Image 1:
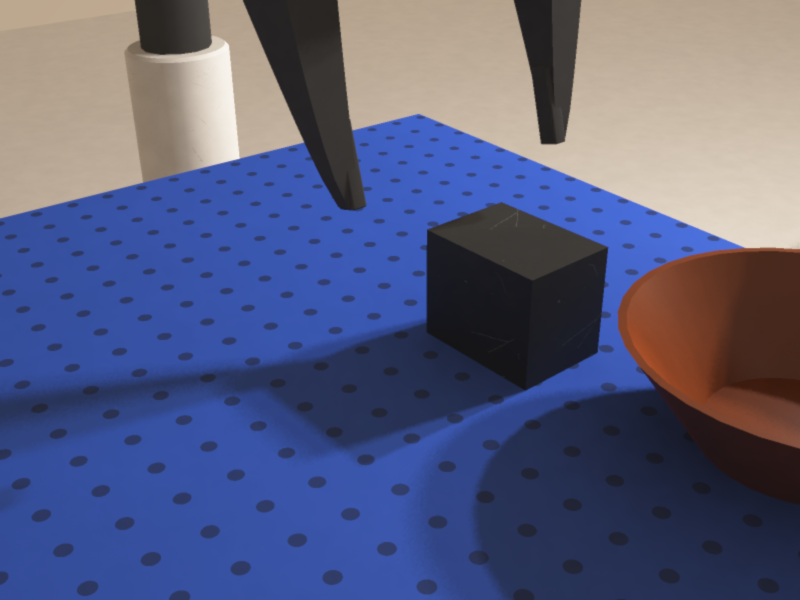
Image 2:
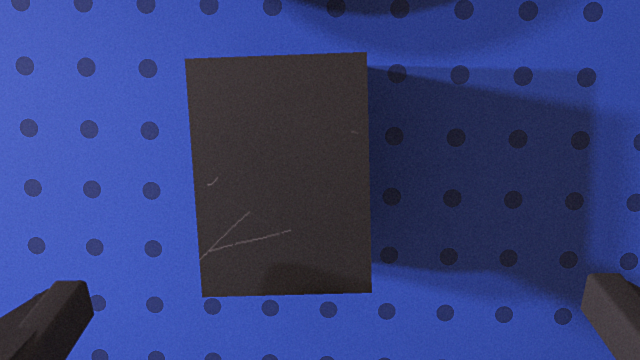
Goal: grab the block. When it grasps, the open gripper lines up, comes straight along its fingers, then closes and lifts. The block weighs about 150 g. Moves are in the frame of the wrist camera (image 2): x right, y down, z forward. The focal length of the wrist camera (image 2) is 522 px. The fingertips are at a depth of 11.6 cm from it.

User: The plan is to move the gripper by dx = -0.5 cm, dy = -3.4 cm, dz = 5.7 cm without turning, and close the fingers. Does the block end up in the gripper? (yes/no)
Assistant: yes

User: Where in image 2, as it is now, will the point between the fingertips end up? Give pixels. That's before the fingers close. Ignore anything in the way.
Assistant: (313, 153)

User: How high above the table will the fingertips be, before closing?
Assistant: 2.0 cm

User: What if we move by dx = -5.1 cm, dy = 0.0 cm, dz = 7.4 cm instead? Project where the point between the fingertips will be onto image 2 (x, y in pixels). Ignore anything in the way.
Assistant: (187, 251)

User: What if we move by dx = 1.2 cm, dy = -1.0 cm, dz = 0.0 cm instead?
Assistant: (387, 249)

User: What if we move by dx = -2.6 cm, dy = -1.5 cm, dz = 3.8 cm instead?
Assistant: (242, 216)
